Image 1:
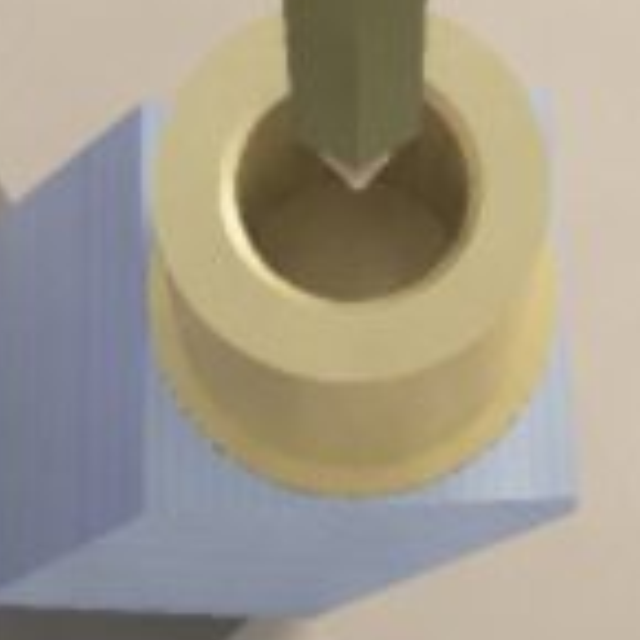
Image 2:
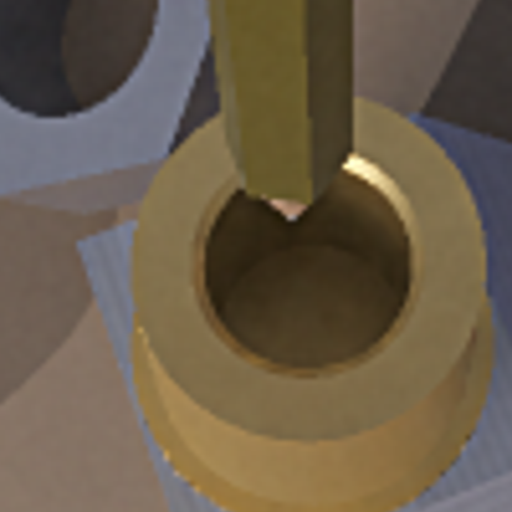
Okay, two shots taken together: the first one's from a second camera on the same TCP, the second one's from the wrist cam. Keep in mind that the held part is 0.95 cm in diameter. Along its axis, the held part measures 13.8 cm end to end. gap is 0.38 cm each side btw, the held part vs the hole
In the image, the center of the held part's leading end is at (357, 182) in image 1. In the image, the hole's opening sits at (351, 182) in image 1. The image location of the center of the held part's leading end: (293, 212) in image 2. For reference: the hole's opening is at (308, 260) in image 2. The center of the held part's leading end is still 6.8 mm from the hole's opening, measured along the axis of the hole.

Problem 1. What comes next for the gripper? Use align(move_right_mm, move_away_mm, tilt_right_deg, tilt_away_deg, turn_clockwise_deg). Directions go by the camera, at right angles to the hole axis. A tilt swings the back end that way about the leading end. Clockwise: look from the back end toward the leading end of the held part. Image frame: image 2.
align(1.0, -2.0, 0, 0, 0)
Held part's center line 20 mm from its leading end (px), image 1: (355, 84)
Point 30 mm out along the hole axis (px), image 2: (301, 145)
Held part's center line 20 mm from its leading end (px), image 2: (287, 132)
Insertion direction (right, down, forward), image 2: [0.00, 0.47, 0.88]
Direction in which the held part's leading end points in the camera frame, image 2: [0.00, 0.47, 0.88]
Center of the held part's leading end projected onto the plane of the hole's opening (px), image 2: (294, 236)
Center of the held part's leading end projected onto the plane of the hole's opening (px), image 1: (357, 211)
